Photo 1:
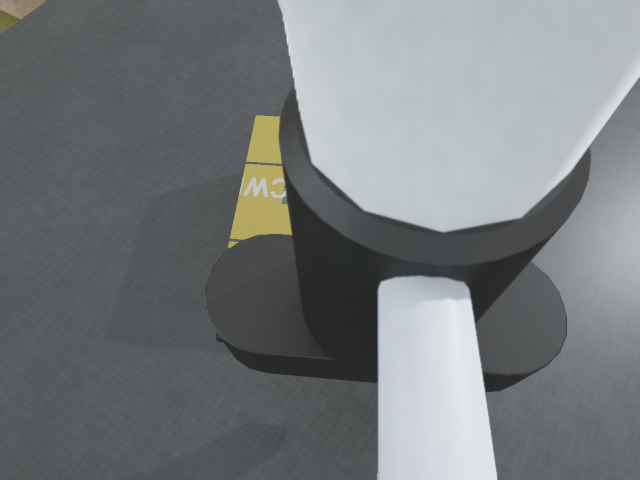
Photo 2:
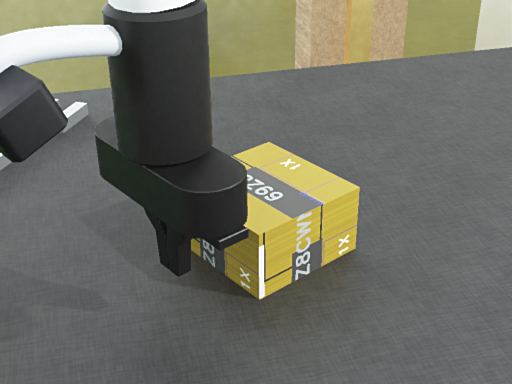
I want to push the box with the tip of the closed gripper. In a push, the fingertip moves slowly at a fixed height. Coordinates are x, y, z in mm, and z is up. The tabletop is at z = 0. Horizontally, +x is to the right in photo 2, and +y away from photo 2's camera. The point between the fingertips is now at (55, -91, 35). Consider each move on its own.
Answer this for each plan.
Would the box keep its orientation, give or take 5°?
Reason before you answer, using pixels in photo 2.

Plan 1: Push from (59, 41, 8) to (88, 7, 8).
Center of mass: (264, 214)
Path: (199, 193) to (237, 217)
The line of the push goes through the center of mass.
That leaves almost no lever to turn it.
Answer: Yes

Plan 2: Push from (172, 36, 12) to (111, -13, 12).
Center of mass: (264, 214)
Path: (351, 189) to (270, 225)
The line of the push goes through the center of mass.
That leaves almost no lever to turn it.
Answer: Yes

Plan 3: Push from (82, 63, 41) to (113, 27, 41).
Center of mass: (264, 214)
Path: (230, 140) to (272, 162)
Looking along the push, its line passes 32 mm left of the center of mass.
Pushing on the left turns it clockwise.
Answer: No

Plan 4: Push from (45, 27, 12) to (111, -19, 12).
Center of mass: (264, 214)
Path: (178, 197) to (270, 231)
The line of the push goes through the center of mass.
That leaves almost no lever to turn it.
Answer: Yes

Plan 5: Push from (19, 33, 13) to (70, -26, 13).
Center of mass: (264, 214)
Path: (144, 192) to (208, 235)
Looking along the push, its line passes 35 mm right of the center of mass.
Pushing on the right turns it counterclockwise.
Answer: No

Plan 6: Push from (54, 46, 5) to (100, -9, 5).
Center of mass: (264, 214)
Path: (194, 192) to (254, 231)
Looking along the push, its line passes 1 mm right of the center of mass.
That leaves almost no lever to turn it.
Answer: Yes

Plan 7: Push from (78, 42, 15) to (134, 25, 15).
Center of mass: (264, 214)
Path: (224, 183) to (301, 194)
Looking along the push, its line passes 47 mm left of the center of mass.
Pushing on the left turns it clockwise.
Answer: No

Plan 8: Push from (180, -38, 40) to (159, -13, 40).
Center of mass: (264, 214)
Path: (379, 210) to (343, 190)
Looking along the push, its line passes 42 mm right of the center of mass.
Pushing on the right turns it counterclockwise.
Answer: No
